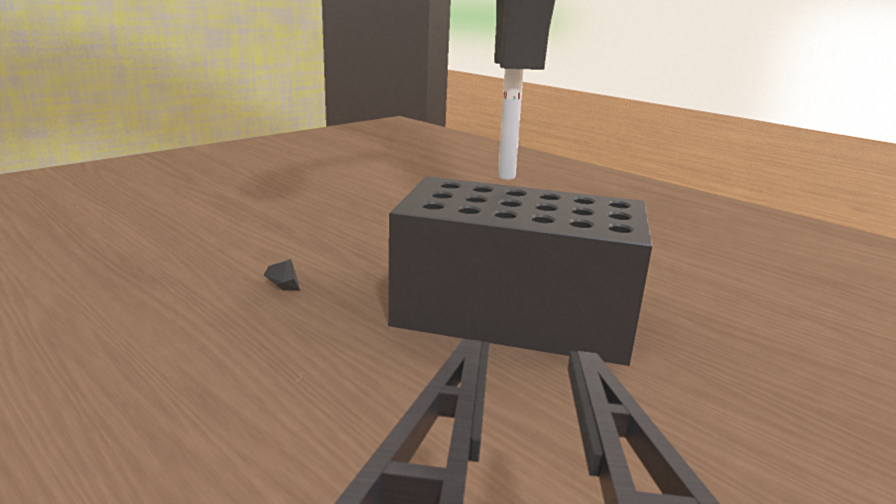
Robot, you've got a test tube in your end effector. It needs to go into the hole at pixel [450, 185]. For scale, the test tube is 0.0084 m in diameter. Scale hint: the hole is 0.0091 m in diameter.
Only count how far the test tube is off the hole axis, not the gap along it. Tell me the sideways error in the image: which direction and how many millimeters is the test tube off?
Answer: Right, 26 mm
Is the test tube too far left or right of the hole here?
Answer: right
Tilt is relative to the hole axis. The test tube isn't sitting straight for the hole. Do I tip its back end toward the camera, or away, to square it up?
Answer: Toward
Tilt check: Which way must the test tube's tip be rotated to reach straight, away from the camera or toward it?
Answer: The tip must be rotated 4° away from the camera.
